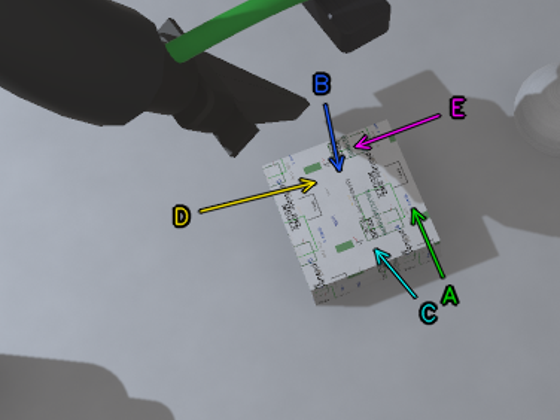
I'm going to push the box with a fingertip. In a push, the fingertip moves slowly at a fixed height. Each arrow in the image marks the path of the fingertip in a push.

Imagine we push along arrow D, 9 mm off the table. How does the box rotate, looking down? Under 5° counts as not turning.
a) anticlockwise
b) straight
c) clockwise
c
